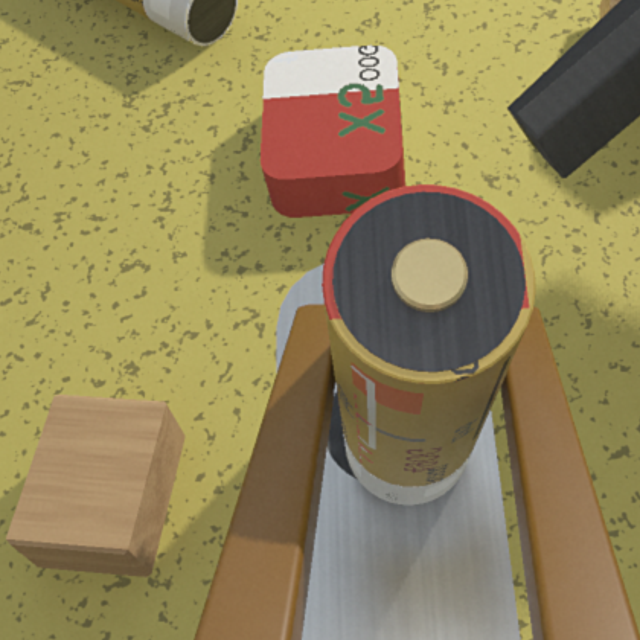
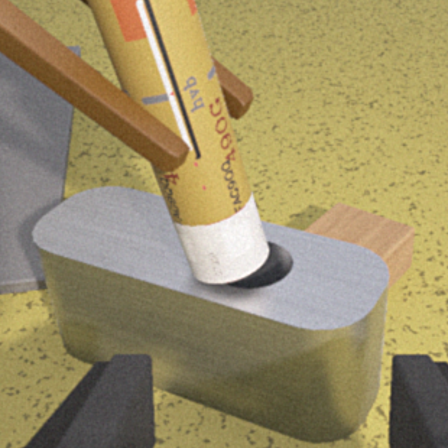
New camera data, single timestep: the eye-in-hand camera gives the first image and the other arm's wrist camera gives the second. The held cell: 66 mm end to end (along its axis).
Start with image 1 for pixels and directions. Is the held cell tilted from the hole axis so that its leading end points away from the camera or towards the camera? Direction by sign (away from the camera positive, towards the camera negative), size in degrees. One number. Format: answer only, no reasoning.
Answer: 12
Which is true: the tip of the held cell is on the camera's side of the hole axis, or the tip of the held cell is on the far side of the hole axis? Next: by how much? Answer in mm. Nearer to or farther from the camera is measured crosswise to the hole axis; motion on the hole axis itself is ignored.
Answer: Camera's side, 4.1 mm
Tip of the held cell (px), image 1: (408, 441)
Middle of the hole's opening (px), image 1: (386, 423)
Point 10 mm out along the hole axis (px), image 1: (381, 394)
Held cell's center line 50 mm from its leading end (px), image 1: (421, 333)
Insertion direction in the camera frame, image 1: [0.06, 0.58, 0.81]
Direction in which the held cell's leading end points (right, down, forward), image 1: [-0.02, 0.41, 0.91]
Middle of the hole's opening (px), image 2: (251, 263)
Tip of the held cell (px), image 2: (230, 259)
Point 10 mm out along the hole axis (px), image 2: (249, 226)
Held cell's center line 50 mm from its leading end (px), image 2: (156, 44)
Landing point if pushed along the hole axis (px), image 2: (230, 266)
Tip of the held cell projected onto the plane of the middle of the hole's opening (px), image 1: (408, 446)
